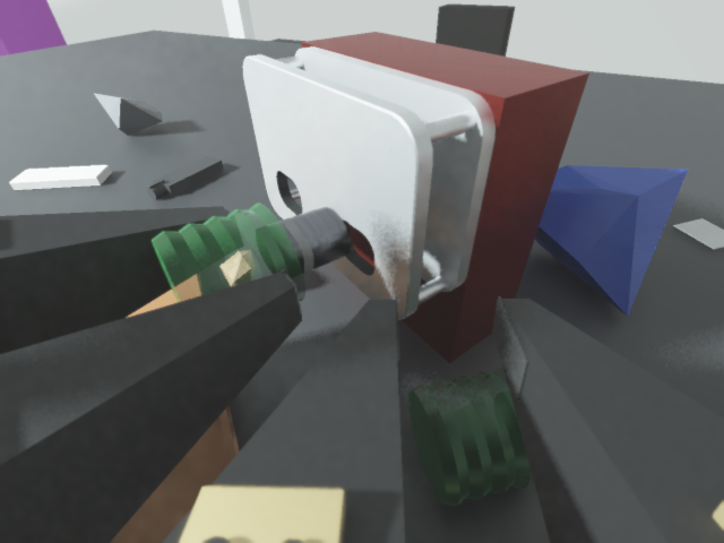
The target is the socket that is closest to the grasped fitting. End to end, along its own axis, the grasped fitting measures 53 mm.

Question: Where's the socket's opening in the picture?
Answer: (355,247)

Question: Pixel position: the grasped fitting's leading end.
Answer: (336,230)

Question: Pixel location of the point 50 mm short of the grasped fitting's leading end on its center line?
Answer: (185,286)

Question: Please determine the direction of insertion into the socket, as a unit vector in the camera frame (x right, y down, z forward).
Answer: [0.80, -0.39, 0.45]

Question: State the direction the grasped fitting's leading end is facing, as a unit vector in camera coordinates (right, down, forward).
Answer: [0.81, -0.36, 0.46]

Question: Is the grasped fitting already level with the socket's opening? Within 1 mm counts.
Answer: yes

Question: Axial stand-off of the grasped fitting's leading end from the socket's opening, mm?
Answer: 0.9 mm

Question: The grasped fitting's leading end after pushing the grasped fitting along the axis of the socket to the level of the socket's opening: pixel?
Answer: (338,229)

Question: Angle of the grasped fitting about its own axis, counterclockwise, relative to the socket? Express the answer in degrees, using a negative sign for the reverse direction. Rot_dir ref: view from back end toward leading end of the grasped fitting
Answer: -10.2

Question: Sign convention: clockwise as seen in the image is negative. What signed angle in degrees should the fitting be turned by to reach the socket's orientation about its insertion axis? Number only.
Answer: 10.2

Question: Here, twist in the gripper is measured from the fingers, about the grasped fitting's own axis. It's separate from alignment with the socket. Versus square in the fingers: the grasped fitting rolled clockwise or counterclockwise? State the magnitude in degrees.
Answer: clockwise, 10.2 degrees

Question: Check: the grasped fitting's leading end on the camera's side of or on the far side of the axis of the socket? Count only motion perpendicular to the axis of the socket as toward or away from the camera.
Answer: far side

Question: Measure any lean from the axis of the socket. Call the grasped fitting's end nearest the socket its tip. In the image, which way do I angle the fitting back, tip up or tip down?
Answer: Tip up

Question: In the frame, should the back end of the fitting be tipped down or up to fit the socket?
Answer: down
